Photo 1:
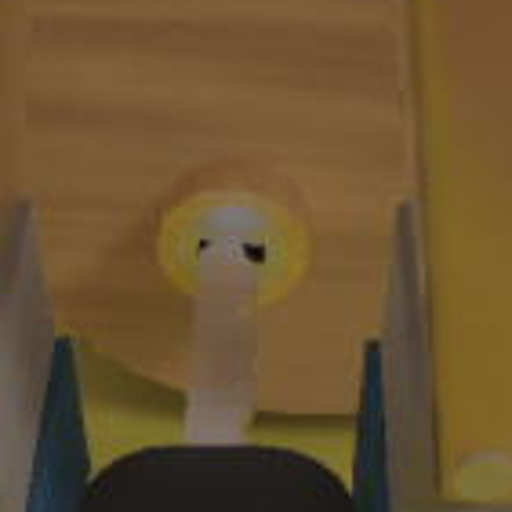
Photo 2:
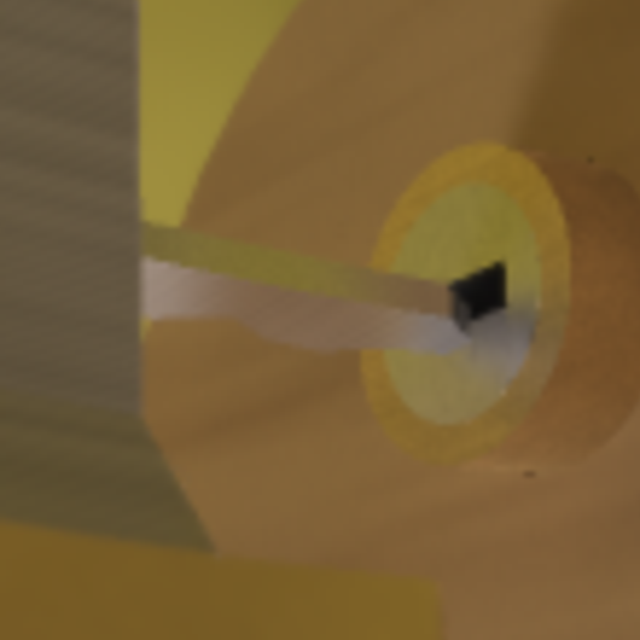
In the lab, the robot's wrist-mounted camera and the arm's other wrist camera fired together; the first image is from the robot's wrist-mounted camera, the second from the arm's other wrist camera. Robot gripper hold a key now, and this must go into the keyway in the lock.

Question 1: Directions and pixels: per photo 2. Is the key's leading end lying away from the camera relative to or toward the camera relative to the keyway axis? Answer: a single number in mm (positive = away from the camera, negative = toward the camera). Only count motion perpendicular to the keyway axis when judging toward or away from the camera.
-0.6

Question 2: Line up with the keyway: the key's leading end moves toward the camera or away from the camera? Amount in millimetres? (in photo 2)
0.6 mm away

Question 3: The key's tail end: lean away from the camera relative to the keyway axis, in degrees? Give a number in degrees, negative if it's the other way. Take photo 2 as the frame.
4

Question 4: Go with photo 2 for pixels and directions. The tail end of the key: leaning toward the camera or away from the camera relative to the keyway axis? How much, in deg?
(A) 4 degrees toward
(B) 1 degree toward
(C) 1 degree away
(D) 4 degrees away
D

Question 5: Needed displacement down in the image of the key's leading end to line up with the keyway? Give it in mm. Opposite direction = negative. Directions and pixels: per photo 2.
-1.5

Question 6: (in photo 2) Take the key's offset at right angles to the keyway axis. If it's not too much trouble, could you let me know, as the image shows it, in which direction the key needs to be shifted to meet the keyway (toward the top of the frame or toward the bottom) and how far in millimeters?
Toward the top of the frame, 1.5 mm
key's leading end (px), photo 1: (231, 241)
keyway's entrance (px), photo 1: (231, 251)
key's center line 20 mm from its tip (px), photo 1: (224, 364)
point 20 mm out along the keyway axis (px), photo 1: (213, 365)
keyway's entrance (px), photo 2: (458, 303)
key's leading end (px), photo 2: (457, 331)
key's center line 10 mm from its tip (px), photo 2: (293, 301)
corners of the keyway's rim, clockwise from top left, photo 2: (412, 300), (505, 258), (508, 306), (414, 345)
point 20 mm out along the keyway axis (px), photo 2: (129, 249)
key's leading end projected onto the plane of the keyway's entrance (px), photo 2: (461, 331)
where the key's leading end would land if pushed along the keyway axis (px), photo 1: (232, 240)

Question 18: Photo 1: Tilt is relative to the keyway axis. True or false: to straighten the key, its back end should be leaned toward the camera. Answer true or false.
true

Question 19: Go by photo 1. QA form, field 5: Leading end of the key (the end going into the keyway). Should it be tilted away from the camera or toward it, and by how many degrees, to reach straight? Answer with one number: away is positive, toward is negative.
3°
